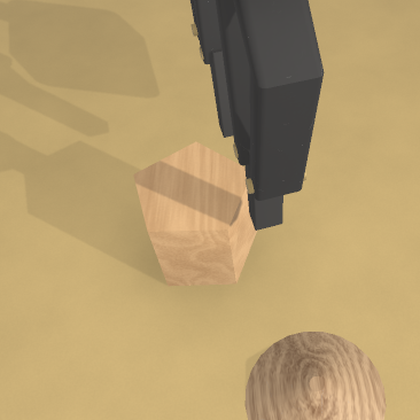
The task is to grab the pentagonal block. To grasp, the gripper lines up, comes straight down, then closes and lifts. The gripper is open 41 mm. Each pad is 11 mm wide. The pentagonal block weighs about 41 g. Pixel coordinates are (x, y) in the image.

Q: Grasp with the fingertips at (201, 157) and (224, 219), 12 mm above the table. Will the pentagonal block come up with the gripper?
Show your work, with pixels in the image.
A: Way in: a finger hits the pentagonal block at (229, 174).
Answer: No
